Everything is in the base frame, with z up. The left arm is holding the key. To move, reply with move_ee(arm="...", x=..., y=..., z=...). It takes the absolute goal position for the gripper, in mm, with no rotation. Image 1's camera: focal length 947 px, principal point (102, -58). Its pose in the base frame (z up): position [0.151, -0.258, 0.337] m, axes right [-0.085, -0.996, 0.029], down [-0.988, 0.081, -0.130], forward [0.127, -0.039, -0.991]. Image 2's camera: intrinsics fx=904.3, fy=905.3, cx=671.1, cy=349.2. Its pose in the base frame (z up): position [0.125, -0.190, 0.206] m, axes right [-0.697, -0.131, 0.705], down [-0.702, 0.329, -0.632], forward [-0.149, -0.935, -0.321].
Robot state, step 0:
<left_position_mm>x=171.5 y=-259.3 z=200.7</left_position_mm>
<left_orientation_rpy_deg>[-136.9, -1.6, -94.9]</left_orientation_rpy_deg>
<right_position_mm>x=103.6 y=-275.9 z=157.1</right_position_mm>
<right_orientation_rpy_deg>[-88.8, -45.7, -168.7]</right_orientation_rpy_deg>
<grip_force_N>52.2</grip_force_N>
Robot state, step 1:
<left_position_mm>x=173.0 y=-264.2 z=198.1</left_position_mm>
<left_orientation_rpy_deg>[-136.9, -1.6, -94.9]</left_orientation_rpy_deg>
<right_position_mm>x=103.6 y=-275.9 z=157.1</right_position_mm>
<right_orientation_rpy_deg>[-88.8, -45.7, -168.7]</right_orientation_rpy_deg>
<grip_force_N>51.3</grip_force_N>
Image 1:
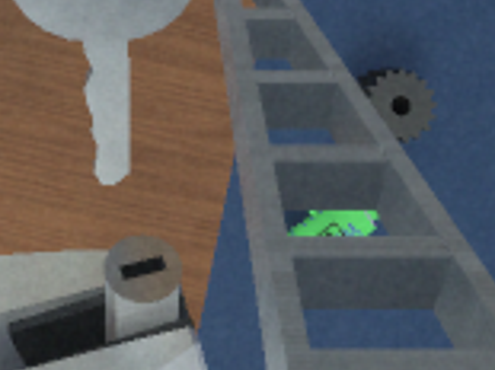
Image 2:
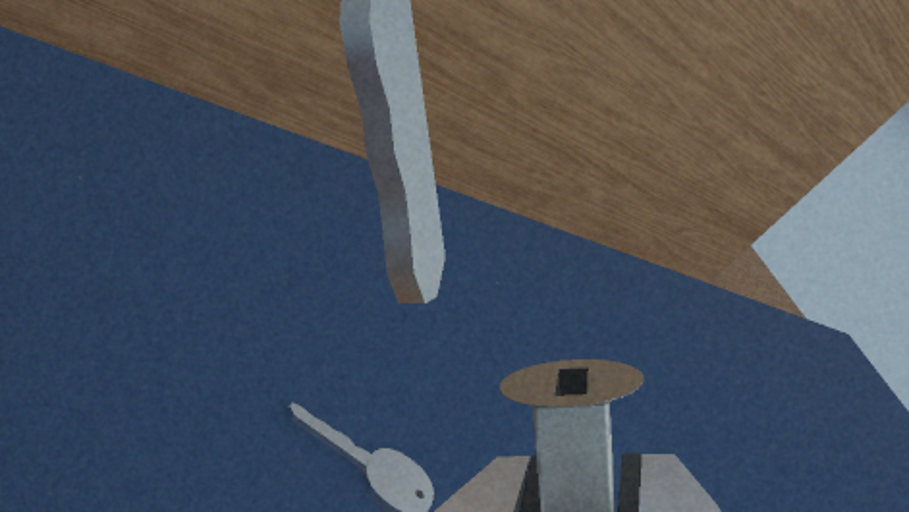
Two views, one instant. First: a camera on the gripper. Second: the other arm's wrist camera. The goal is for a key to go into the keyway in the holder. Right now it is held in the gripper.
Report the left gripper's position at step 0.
x=171.5 y=-259.3 z=200.7
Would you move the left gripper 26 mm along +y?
move_ee(arm="left", x=173.0, y=-238.2, z=198.1)
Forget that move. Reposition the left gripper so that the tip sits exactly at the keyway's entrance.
move_ee(arm="left", x=158.1, y=-268.8, z=200.7)
